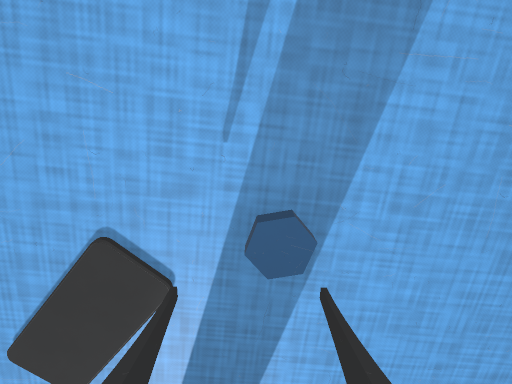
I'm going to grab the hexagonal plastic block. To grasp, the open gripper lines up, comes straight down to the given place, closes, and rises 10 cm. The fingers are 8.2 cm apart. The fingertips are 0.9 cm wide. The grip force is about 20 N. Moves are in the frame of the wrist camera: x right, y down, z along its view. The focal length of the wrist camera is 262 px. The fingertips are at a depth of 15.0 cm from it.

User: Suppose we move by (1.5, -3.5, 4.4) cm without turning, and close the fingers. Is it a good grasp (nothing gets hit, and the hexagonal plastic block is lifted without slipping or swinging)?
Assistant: No

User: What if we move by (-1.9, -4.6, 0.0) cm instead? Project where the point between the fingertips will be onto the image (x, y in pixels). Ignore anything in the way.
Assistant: (216, 212)

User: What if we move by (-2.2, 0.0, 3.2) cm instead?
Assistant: (218, 274)

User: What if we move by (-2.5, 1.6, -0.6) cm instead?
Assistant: (203, 325)

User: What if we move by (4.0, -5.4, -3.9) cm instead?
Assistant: (339, 199)
